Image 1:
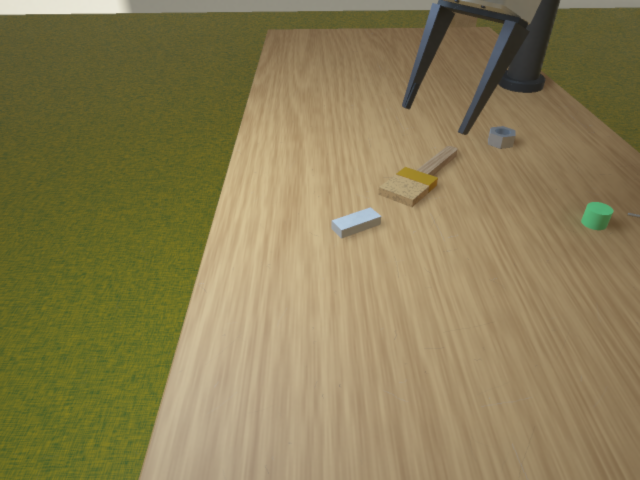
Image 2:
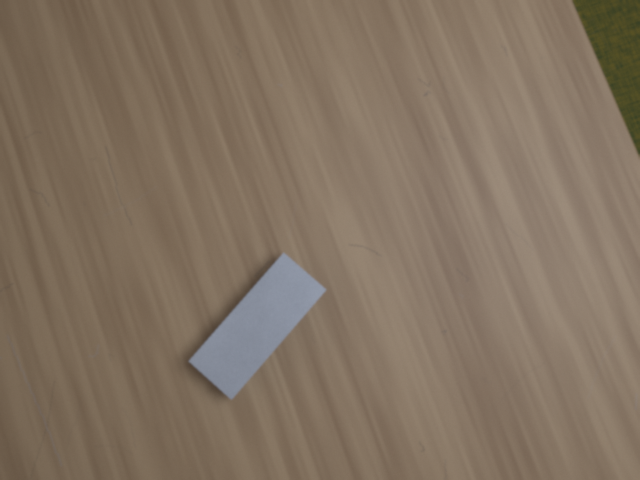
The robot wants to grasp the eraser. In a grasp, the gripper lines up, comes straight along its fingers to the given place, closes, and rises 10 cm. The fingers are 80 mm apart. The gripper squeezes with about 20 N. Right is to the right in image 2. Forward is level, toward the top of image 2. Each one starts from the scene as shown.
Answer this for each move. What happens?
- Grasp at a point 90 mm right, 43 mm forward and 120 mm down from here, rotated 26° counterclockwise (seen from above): It slips out of the fingers as they lift.
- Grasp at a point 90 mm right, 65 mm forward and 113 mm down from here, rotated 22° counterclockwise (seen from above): The fingers miss it, and close on air.
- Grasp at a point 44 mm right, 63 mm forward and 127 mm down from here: A finger hits the eraser on the way in.
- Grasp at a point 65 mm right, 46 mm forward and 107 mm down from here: The fingers miss it, and close on air.
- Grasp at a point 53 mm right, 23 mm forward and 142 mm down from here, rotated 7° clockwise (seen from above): A finger hits the table on the way in.
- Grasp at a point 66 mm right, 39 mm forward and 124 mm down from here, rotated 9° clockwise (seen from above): It's held firmly, and lifts cleanly.
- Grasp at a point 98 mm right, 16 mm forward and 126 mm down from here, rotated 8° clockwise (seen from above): A finger hits the eraser on the way in.
